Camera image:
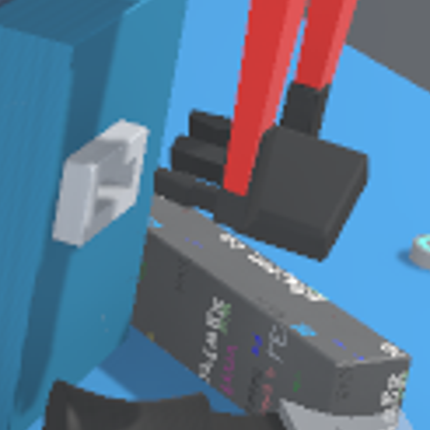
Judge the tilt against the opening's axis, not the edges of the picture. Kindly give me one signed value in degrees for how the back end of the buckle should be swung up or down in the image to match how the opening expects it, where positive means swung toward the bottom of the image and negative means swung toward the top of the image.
-2°
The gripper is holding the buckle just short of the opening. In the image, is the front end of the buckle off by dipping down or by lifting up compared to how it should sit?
up
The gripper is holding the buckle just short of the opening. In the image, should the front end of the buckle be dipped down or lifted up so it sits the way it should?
down
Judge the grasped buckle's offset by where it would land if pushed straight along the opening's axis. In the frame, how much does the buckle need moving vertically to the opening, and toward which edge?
11.6 mm, toward the bottom edge
